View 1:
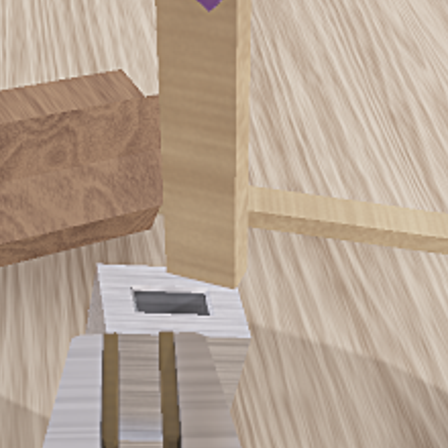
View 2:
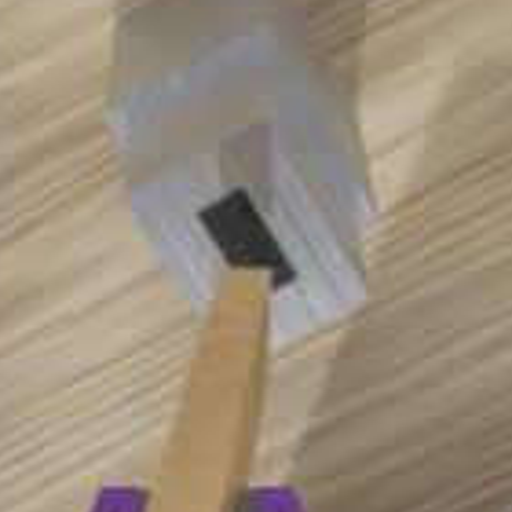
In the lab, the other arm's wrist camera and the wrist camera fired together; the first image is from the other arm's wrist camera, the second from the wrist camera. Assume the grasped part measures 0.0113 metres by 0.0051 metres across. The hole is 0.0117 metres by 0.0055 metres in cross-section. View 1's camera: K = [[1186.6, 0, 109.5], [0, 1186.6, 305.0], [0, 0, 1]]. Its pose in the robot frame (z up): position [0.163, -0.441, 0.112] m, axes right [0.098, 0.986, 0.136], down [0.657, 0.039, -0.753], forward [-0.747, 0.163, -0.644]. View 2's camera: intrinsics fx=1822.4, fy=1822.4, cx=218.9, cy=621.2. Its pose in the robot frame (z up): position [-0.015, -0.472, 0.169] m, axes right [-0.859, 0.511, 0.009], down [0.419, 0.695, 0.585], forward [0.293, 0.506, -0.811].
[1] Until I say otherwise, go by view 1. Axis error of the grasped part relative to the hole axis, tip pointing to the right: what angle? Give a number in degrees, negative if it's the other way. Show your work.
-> Tip at (206, 271)
30 mm back along its center line: (204, 102)
If it were straight, that would be at (247, 103)
The difference has a component of 42.2 px to the left
At about 7.29 px/mm, that's 42.2 / 7.29 = 5.8 mm
Its tail end leans asin(5.8 / 30) = 11° that way, so its tip points to the right
Answer: 11
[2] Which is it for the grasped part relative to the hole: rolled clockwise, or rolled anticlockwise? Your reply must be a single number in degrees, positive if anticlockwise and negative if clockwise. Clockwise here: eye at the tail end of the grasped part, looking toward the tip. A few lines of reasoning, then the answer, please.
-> Across its tip, its midline runs from (172, 263) to (240, 279)
Matched to the hole, that would run from (170, 275) to (242, 267)
So it's rolled about 31° clockwise
Answer: -31
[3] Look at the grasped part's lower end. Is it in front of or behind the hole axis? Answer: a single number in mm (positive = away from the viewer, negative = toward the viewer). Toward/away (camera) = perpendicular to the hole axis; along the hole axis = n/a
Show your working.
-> View 1: tip at (206, 271), hole at (172, 300)
View 2: tip at (245, 323), hole at (248, 248)
Let g be the gap along the axis, d the offset away from view 1's camera, and s the offset to the right in view 1
s ≈ 4.2 mm
In view 1 it looks 5.5 mm out along the axis: 0.77 g + 0.63 d - 0.01 s = 5.5
In view 2 it looks -0.7 mm across the axis (right is positive): 0.98 d + 0.18 s = -0.7
Solving: g = 8.4 mm, d = -1.5 mm
Answer: -1.5
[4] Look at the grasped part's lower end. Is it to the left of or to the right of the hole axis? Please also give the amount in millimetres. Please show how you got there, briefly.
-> Tip at (206, 271), hole at (172, 300)
Gap along the axis ≈ 8.3 mm
Pushed straight in, it lands at (196, 311)
Its miss has a component of 26.3 px to the right
Scale that way ≈ 6.3 px/mm
Offset = 26.3 / 6.3 = 4.2 mm
Answer: Right, 4.2 mm
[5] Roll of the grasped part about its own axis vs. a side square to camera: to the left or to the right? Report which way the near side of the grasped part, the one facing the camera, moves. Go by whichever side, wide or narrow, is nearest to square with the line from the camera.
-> Left
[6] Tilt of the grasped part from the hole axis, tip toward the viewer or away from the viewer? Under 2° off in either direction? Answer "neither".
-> Away
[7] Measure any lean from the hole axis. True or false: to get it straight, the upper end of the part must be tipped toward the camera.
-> False
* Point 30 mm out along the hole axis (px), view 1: (207, 141)
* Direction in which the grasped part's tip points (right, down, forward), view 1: [0.06, 0.76, 0.65]
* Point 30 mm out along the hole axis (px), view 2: (255, 386)
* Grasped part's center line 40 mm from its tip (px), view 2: (212, 459)
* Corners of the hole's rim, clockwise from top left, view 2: (196, 216), (242, 190), (298, 280), (253, 305)
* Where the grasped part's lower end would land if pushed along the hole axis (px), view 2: (243, 287)
